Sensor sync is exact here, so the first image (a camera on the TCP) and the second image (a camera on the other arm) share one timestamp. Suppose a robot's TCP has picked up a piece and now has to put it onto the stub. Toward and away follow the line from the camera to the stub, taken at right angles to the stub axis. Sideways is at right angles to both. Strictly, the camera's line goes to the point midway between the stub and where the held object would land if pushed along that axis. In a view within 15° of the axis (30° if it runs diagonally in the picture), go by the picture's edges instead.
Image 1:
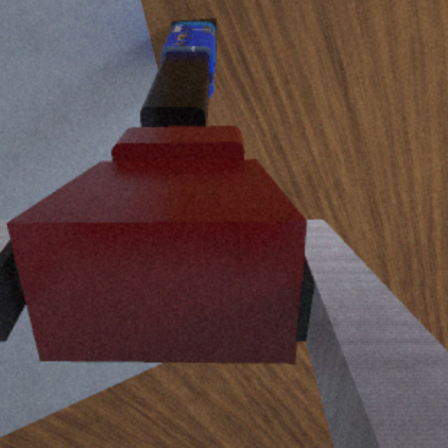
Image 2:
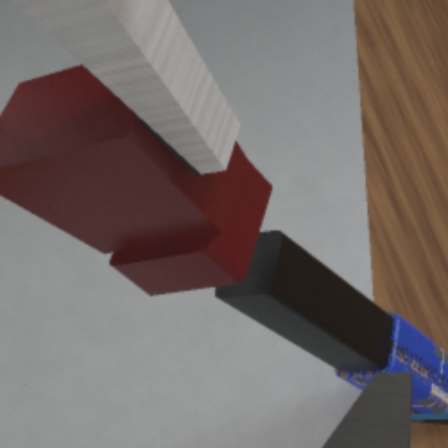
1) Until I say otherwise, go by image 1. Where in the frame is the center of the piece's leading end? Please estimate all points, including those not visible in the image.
(184, 181)
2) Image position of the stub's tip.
(173, 137)
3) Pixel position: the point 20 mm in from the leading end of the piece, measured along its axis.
(177, 215)
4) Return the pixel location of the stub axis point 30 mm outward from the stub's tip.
(161, 189)
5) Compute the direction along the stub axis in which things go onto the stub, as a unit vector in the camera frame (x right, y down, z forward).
[0.03, -0.54, 0.84]
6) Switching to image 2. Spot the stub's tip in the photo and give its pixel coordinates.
(248, 264)
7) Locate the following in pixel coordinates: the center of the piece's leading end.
(211, 239)
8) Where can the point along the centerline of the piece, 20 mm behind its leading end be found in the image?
(158, 191)
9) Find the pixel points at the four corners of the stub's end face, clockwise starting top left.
(227, 236), (283, 228), (270, 293), (212, 299)
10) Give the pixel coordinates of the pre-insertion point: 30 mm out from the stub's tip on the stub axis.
(173, 213)
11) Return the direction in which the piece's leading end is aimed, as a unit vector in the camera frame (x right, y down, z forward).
[0.40, 0.58, 0.71]
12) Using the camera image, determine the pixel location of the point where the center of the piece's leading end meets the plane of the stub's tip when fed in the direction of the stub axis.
(260, 273)
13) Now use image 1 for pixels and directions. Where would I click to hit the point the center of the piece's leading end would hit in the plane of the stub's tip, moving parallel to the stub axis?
(189, 147)
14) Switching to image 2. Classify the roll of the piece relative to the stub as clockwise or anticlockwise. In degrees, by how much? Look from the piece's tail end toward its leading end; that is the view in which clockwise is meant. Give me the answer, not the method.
2° anticlockwise
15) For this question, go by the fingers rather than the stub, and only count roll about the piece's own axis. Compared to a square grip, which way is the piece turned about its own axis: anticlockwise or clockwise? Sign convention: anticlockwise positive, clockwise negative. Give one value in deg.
2
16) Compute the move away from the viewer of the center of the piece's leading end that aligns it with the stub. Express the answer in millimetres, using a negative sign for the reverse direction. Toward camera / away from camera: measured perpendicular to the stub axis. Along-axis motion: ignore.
5.7
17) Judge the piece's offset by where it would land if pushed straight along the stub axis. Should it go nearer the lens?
No
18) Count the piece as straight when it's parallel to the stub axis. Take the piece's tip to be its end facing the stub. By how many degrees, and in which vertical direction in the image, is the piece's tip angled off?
7° down
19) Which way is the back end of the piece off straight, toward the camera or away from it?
Away from the camera, by 5°.
